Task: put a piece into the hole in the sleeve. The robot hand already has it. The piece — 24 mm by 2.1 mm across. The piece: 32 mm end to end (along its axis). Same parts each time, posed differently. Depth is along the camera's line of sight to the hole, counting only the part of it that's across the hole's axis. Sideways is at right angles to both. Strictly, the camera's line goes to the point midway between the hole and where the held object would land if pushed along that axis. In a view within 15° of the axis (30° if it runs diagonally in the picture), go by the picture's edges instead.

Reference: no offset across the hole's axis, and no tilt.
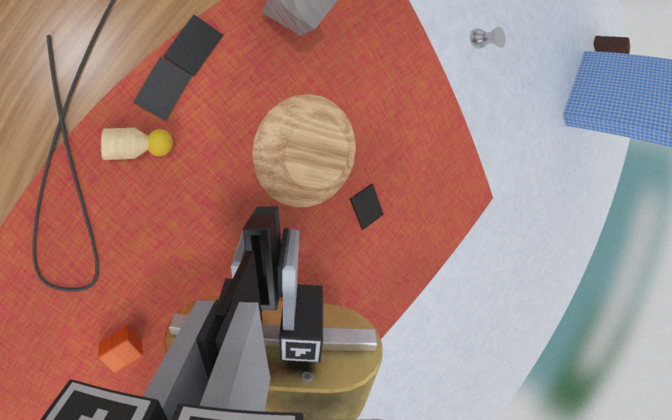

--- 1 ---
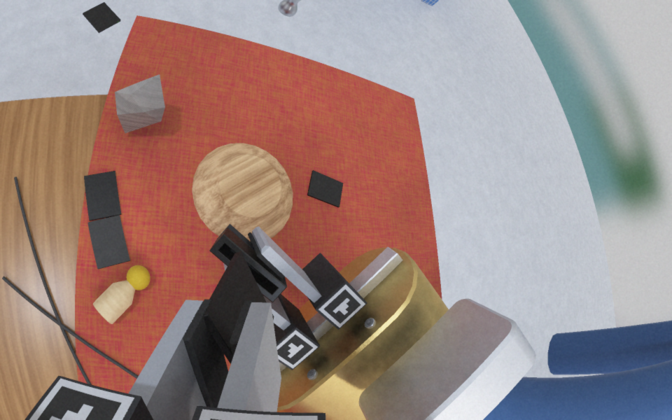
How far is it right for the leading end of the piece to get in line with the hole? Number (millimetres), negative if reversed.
-2.6

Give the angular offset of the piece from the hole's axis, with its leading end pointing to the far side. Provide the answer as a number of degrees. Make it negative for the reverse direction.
-12.4
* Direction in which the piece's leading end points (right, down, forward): [-0.03, -0.30, 0.95]

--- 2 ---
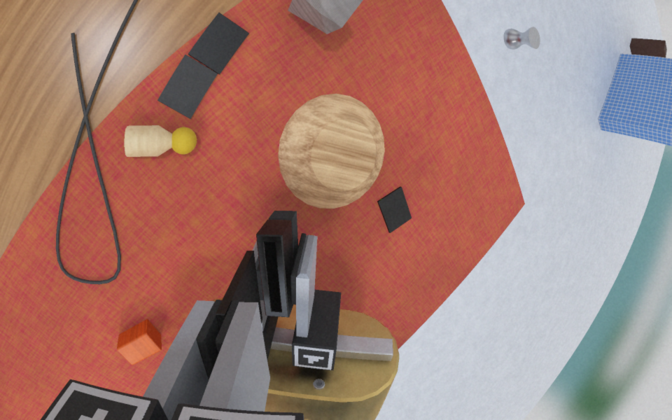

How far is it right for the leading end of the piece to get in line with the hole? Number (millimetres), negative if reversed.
3.9

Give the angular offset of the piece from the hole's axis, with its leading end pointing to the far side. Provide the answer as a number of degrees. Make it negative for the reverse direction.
3.3
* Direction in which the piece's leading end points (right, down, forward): [-0.03, -0.30, 0.95]

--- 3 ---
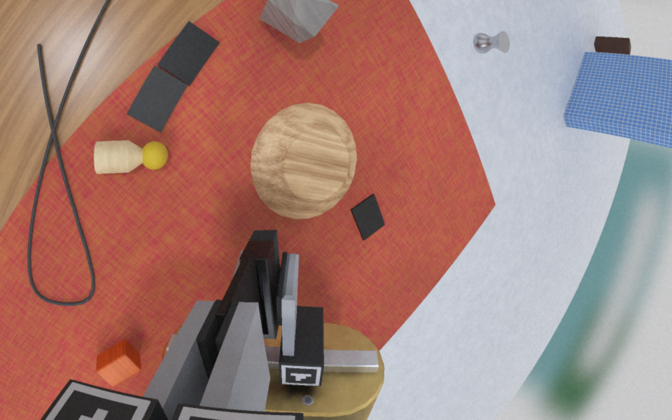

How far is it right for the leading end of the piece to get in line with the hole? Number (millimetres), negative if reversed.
2.5

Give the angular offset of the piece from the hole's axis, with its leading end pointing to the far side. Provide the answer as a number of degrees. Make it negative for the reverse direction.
0.0
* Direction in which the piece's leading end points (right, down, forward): [-0.03, -0.30, 0.95]
